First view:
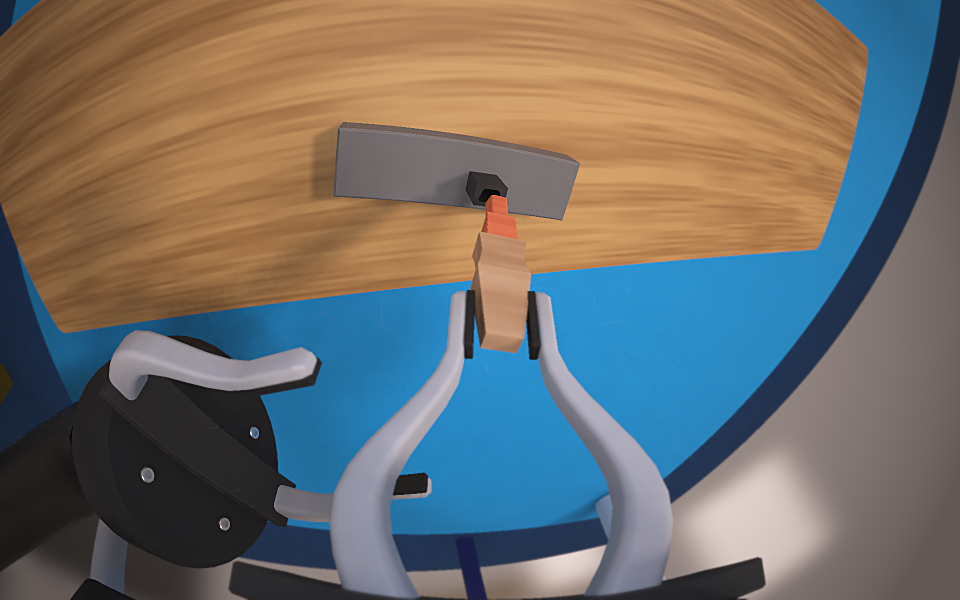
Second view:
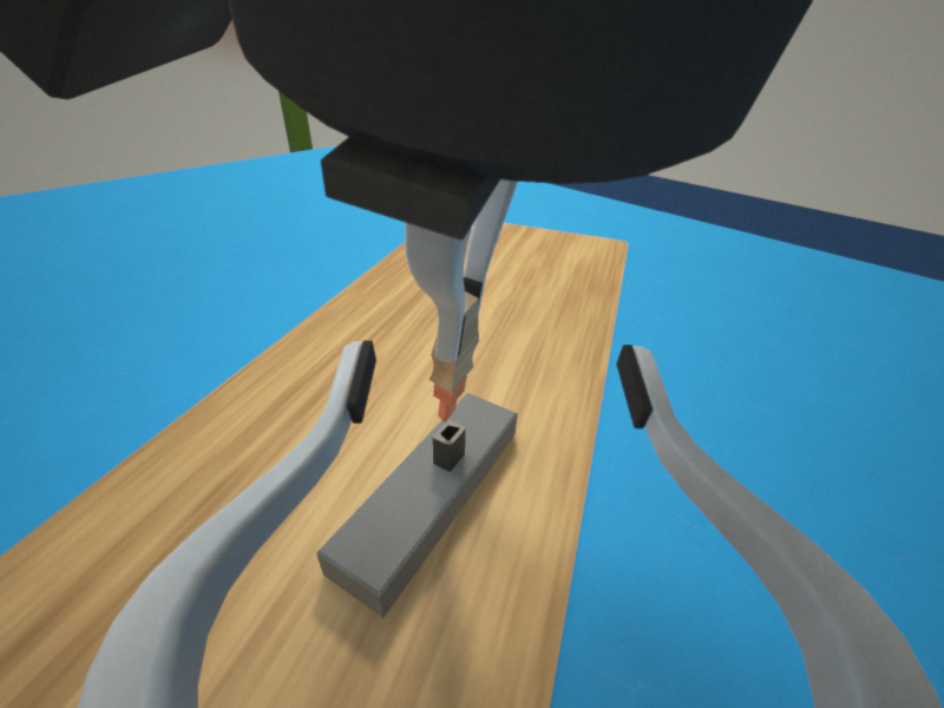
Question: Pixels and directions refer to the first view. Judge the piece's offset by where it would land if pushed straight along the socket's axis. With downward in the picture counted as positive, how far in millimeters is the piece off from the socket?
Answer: -1.6 mm
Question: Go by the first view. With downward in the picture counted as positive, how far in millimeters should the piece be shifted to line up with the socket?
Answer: +1.6 mm
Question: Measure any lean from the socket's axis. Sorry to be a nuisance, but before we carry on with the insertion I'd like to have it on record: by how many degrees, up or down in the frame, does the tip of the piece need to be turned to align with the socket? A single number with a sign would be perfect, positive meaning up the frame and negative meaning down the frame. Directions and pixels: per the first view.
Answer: -10°
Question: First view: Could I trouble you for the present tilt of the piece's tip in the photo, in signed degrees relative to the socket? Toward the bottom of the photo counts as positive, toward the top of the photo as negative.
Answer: -10°
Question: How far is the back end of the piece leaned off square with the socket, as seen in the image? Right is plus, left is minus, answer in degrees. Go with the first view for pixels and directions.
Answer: -13°
